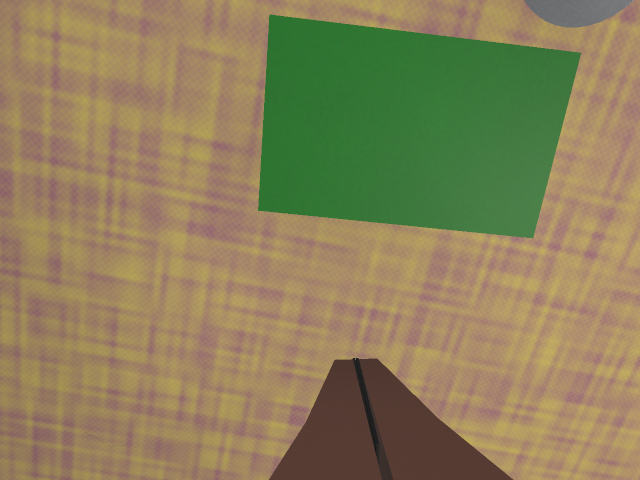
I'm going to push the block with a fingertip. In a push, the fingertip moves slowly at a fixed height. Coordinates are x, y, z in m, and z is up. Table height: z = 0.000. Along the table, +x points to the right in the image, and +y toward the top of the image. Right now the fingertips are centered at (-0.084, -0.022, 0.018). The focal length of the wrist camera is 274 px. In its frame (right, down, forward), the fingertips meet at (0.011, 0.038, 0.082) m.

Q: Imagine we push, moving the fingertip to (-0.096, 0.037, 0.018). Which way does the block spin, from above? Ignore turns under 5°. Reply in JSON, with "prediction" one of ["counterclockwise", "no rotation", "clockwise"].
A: {"prediction": "clockwise"}

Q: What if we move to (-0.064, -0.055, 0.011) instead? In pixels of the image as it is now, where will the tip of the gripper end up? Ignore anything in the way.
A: (408, 438)

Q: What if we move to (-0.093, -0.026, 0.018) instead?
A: (326, 379)

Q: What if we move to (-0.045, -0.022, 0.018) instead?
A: (486, 365)
